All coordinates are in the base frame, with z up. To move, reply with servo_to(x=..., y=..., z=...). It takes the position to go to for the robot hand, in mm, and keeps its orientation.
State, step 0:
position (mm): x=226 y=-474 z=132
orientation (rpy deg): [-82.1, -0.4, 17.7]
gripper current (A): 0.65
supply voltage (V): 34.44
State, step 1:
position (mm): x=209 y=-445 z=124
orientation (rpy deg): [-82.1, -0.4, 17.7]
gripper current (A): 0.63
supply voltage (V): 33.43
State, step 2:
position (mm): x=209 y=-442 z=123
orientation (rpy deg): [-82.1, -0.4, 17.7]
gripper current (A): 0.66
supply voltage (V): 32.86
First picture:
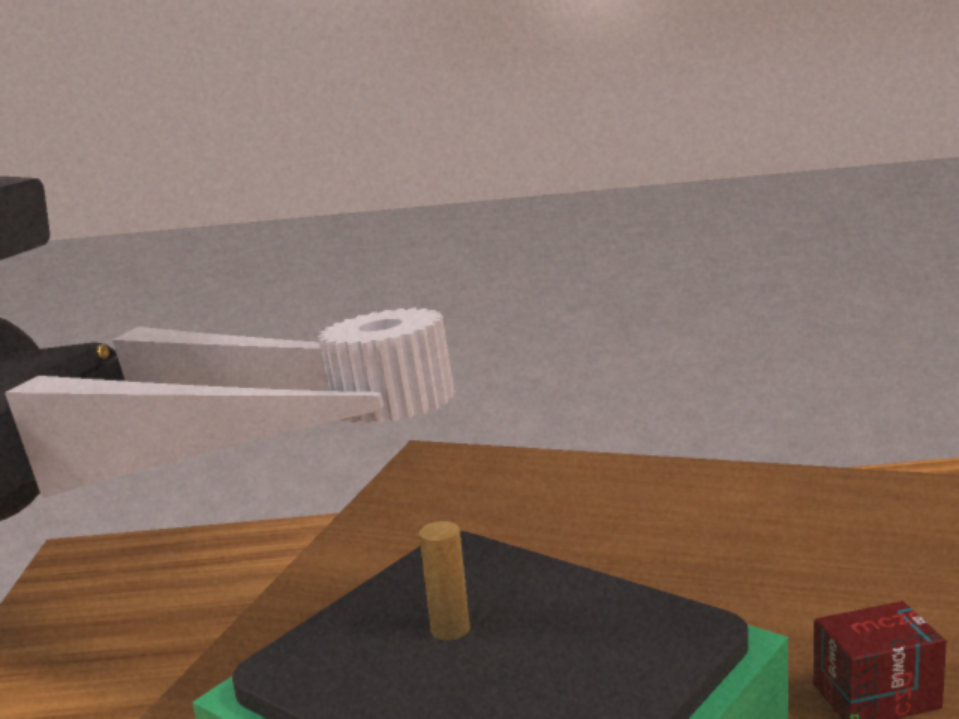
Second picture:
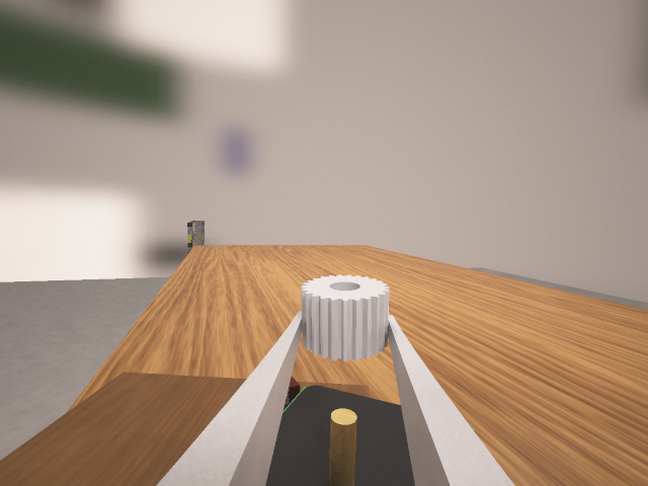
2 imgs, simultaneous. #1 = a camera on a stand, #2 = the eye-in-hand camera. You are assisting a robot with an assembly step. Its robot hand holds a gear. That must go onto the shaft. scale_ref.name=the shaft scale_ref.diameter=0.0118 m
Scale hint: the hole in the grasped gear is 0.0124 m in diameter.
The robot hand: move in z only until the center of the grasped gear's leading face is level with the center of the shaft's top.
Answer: servo_to(x=209, y=-442, z=83)

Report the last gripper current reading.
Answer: 0.66 A

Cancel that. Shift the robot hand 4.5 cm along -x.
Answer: servo_to(x=164, y=-442, z=123)

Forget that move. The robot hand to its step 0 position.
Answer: servo_to(x=226, y=-474, z=132)
